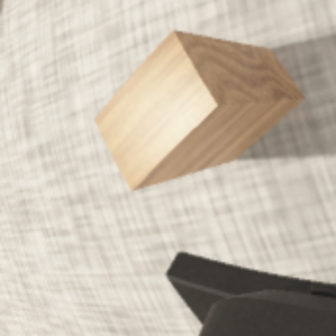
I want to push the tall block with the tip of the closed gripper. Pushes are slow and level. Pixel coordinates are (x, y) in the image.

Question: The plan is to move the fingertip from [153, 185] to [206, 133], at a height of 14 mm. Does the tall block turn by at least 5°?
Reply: No
